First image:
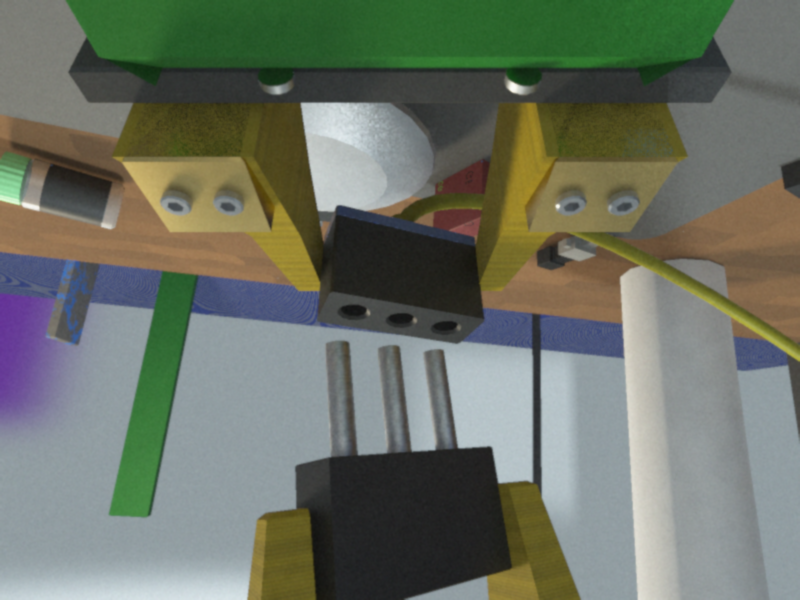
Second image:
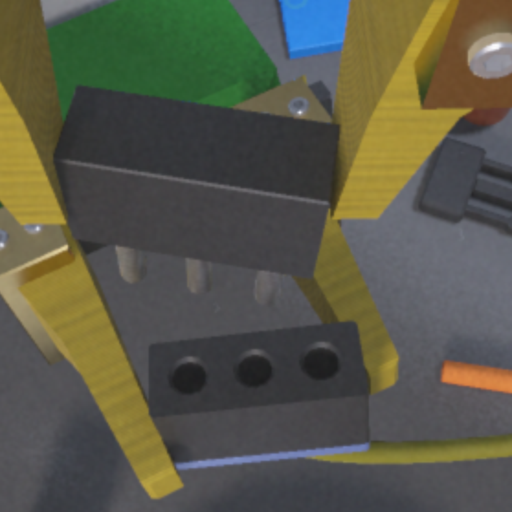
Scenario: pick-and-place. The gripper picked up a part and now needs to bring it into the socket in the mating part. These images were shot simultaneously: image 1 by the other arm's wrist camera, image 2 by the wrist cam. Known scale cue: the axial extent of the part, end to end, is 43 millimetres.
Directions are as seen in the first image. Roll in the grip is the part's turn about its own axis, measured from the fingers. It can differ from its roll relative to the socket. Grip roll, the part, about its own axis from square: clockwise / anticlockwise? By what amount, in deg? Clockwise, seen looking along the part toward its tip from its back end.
Clockwise, 12°
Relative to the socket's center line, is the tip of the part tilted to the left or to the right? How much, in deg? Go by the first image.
Left, 6°
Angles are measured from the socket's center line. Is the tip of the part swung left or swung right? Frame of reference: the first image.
It's swung left.
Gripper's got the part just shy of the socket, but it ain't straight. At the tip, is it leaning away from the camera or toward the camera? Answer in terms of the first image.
Toward
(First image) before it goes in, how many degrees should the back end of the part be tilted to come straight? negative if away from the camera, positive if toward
+10°
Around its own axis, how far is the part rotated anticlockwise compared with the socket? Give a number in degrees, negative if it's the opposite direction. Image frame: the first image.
-14
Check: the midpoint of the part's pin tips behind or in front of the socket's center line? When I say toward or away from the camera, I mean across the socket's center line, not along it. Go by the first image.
In front
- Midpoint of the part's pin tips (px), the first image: (388, 348)
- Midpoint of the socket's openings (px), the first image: (401, 320)
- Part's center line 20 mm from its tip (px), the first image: (399, 448)
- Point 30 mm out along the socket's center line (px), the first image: (403, 445)
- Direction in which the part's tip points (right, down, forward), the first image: [-0.11, -0.93, 0.36]
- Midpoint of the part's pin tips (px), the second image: (200, 282)
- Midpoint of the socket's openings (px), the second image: (254, 368)
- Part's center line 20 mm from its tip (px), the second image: (199, 226)
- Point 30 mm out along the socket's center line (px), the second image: (231, 279)
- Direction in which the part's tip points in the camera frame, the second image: [0.00, 0.50, 0.87]
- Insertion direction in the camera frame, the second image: [0.16, 0.58, 0.80]
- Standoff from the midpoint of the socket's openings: 13.4 mm
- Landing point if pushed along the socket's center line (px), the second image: (211, 320)
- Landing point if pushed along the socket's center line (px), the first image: (388, 293)
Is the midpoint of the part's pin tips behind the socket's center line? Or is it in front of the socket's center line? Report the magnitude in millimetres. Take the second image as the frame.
Behind, 12.1 mm
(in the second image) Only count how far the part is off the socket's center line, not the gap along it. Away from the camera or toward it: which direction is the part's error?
Away from the camera.
